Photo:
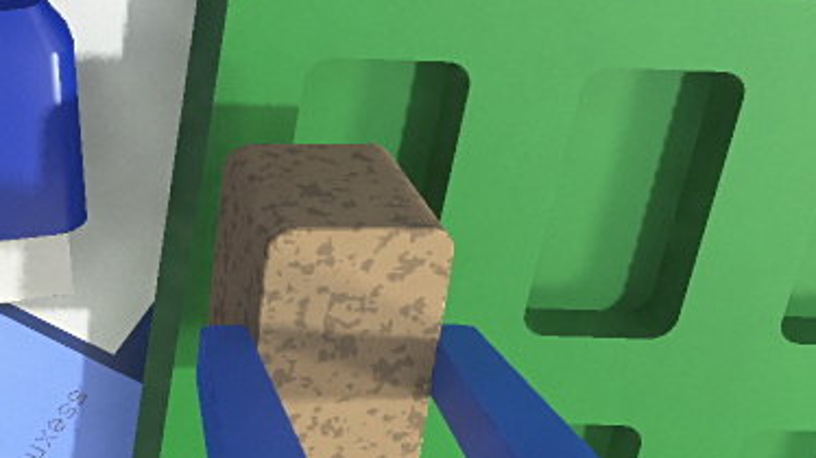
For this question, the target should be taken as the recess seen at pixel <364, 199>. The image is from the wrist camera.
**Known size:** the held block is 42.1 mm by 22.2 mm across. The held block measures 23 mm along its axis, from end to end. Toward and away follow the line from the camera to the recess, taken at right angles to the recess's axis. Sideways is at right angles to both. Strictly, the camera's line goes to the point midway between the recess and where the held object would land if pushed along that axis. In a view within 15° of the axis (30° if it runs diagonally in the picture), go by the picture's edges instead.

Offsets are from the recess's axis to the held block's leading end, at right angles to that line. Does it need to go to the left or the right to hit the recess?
right
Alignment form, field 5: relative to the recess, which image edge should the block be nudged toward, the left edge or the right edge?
Right edge
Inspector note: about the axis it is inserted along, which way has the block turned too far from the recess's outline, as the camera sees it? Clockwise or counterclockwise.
counterclockwise
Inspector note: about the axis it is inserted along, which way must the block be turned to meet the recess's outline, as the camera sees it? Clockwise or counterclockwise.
clockwise
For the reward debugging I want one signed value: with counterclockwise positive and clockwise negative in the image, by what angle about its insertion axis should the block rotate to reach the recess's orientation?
-2.8°
